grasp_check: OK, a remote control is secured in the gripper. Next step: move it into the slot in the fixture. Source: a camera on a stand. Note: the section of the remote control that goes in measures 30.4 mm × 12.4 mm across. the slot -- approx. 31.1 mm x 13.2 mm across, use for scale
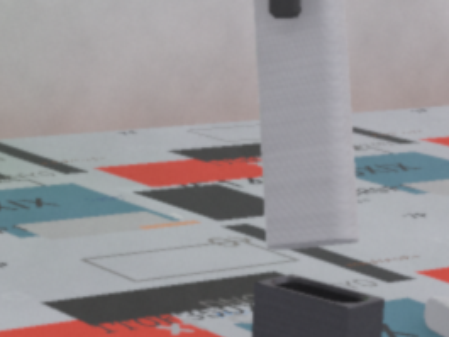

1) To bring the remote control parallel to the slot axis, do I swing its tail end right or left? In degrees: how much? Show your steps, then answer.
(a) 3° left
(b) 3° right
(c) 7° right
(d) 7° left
Tip at (312, 245)
50 mm back along its center line: (303, 89)
If it were straight, that would be at (323, 88)
The difference has a component of 19.8 px left
At about 3.22 px/mm, that's 19.8 / 3.22 = 6.1 mm
Its tail end leans asin(6.1 / 50) = 7° that way, so its tip points right
=> c

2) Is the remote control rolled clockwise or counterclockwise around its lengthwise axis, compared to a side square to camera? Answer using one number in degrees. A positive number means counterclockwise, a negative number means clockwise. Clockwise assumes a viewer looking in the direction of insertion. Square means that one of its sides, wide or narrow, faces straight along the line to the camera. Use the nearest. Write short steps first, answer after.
Across its tip, its midline runs from (272, 249) to (354, 241)
Square to the camera, that would run from (265, 247) to (359, 243)
So it's rolled about 29° clockwise
=> -29

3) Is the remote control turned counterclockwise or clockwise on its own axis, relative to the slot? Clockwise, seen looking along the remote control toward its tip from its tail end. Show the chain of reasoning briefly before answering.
Across its tip, its midline runs from (272, 249) to (354, 241)
Matched to the slot, that would run from (275, 249) to (350, 240)
So it's rolled about 8° counterclockwise
=> Counterclockwise

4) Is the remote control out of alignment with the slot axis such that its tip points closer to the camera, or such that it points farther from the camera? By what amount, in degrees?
Closer, 19°
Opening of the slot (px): (319, 289)
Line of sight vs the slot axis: 75°
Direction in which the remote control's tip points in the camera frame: [0.03, 0.99, -0.17]
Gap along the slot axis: 14.5 mm
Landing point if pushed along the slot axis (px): (309, 289)
